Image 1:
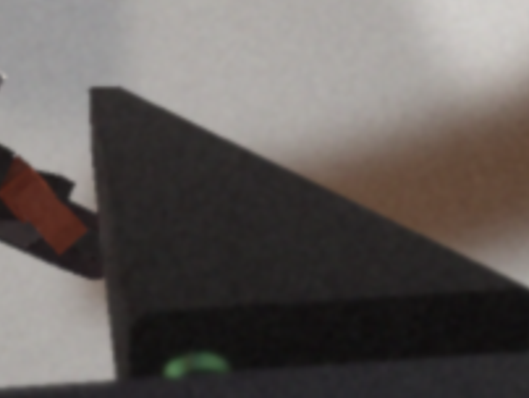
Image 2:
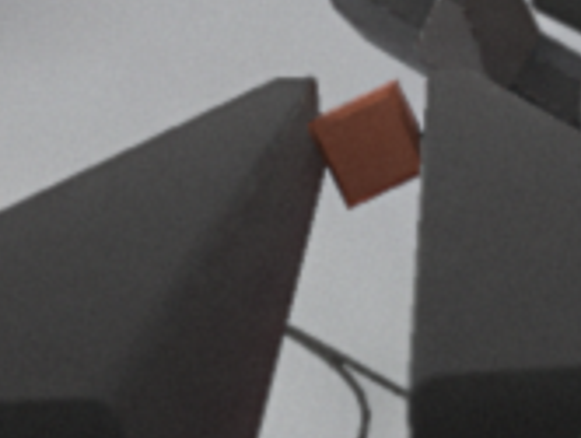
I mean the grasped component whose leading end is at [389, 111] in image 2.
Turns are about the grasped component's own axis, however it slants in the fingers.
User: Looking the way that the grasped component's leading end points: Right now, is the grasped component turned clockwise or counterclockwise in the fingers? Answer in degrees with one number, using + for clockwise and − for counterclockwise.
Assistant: -22
